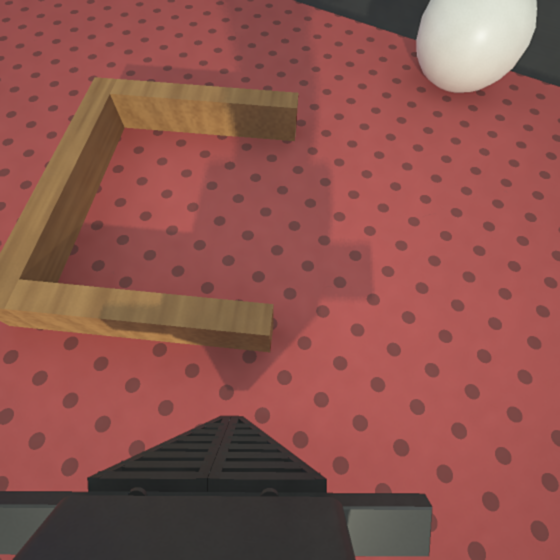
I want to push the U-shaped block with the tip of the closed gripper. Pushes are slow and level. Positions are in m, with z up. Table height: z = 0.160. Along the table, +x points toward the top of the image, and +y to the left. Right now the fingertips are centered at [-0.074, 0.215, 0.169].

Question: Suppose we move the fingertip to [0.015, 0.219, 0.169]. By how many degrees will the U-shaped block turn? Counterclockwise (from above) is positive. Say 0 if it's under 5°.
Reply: 16
